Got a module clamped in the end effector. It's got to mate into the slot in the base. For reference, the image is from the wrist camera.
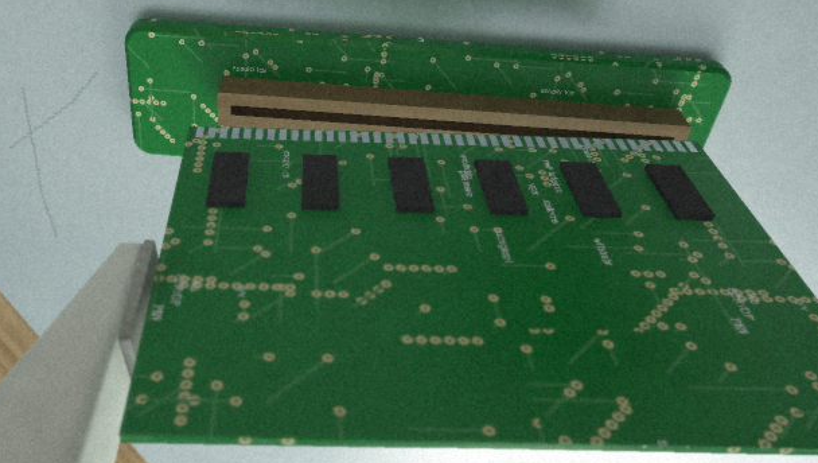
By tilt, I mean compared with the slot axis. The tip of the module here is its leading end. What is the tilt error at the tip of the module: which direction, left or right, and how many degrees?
Left, 2°
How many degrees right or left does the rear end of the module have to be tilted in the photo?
2° left.
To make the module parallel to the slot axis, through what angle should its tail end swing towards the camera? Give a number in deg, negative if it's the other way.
1
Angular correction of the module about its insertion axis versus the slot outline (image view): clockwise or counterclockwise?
clockwise
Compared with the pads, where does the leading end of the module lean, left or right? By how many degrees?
4° left
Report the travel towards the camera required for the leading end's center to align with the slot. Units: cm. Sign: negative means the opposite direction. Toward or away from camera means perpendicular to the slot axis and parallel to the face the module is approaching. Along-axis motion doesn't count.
-0.9
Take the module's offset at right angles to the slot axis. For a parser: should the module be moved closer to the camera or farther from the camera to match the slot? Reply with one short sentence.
It should be moved farther from the camera.
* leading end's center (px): x=444, y=137
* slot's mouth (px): x=452, y=126
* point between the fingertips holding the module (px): x=489, y=289
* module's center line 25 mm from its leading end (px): x=468, y=222
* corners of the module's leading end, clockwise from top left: x=202, y=125, x=684, y=140, x=681, y=148, x=202, y=134
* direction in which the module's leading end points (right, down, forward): [-0.01, -0.64, 0.77]
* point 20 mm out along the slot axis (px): x=465, y=180
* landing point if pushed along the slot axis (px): x=434, y=86
